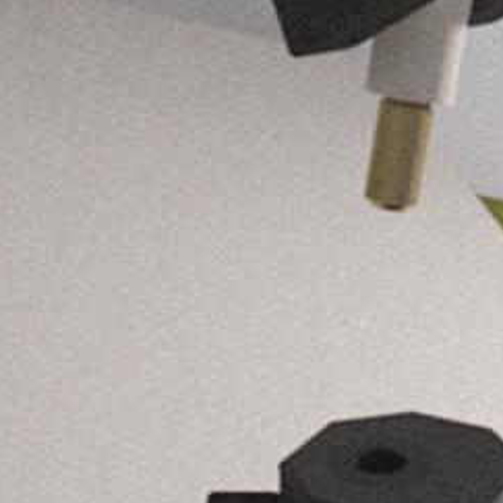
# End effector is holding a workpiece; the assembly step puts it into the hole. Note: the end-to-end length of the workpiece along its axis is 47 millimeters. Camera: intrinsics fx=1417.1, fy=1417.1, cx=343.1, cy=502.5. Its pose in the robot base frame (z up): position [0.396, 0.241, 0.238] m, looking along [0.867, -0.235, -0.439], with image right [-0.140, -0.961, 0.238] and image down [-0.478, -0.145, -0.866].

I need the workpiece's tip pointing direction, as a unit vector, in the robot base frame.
[-0.11, -0.06, -0.99]
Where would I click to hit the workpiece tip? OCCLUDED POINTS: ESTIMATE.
[388, 208]
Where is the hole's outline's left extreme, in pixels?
[353, 461]
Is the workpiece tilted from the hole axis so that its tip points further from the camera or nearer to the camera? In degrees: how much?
8° nearer
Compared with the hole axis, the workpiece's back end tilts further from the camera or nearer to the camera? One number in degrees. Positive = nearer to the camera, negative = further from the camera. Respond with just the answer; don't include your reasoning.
-8
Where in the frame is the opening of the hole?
[380, 461]
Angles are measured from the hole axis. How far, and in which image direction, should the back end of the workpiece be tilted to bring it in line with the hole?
9° to the left
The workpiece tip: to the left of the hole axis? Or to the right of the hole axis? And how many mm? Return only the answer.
0 mm
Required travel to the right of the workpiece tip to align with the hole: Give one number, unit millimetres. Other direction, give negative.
0
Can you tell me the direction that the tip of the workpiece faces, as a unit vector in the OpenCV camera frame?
[-0.16, 0.92, 0.36]
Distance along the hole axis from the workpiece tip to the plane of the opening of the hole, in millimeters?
28 mm
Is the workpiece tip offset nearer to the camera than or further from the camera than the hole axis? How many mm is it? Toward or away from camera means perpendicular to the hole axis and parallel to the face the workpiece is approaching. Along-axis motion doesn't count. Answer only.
1 mm further
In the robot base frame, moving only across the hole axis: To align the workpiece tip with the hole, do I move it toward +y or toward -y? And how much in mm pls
1 mm +y
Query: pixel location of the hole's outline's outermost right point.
[407, 462]
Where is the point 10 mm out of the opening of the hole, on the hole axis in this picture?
[381, 378]
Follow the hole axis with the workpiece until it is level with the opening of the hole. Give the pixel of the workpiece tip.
[384, 457]
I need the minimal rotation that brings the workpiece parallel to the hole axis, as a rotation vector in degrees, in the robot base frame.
[-10, -6, 2]
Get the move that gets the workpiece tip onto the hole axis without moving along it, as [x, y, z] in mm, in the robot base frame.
[-1.1, 0.6, -0.2]
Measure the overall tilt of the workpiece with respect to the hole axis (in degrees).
12
